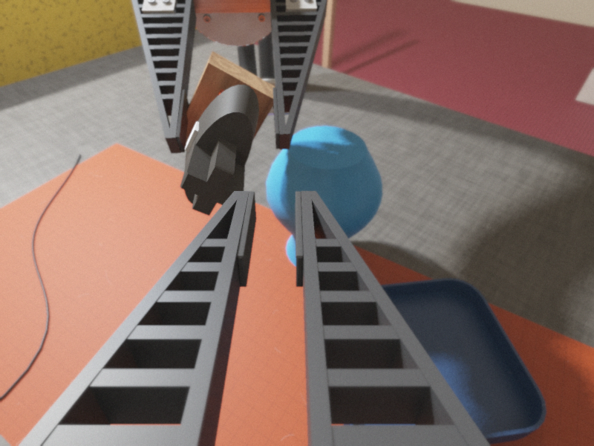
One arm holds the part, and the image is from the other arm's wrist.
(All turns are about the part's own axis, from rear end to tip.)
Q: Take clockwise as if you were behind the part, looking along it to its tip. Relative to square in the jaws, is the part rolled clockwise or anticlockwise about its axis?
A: anticlockwise
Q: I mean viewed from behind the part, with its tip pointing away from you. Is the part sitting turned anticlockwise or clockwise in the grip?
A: anticlockwise
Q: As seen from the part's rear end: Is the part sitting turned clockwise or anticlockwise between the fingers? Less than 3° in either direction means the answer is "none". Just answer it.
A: anticlockwise
